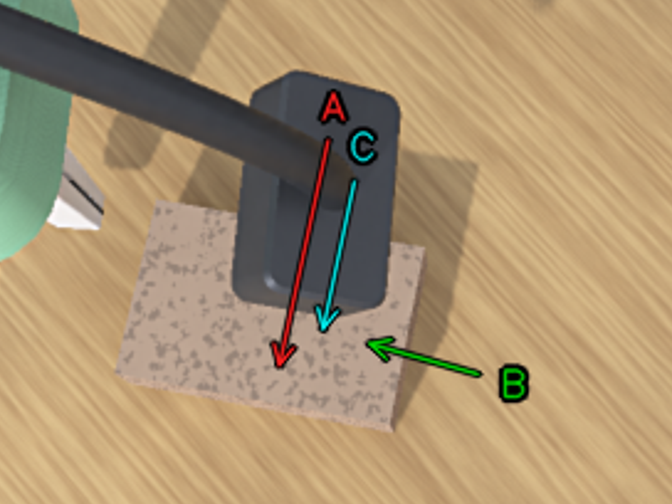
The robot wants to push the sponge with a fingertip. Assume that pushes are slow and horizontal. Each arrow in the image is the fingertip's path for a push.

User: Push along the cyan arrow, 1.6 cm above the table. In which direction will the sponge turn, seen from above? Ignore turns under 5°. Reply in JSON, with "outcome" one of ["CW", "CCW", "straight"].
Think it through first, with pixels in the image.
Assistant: The push goes from (354, 180) to (323, 328).
In the image, it goes mostly down.
The center of mass is at (275, 316).
The push's line passes right of the center of mass.
Pushing down, right of the center of mass, turns it clockwise.
Answer: {"outcome": "CW"}
